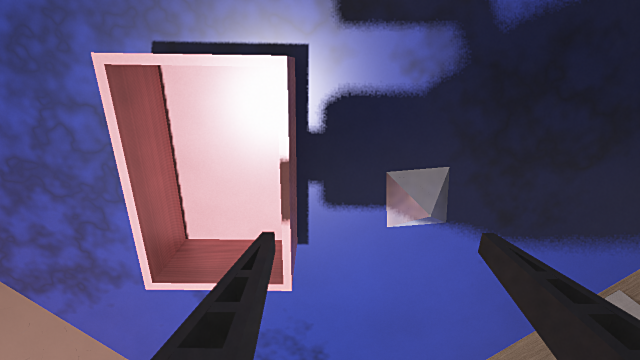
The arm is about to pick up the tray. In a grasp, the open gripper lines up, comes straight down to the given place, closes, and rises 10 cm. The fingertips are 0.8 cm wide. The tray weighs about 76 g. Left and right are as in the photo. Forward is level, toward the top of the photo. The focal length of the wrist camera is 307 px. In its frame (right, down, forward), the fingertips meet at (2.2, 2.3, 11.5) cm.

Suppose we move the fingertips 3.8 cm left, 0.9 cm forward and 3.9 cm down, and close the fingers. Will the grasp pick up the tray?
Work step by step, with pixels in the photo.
Open fingertips: (205, 181) and (364, 182)
Their height above the table: 3.3 cm
Way in: clear.
The fingers overlap it by 1.1 cm from their tips.
Width at the pads: 0.3 cm
Once gripped, the pads press on it head-on.
Weight: about 76 g
Center of mass: (223, 169), 3.5 cm horizontally from the middle of where it's gripped
The pads can hold that.
Answer: Yes
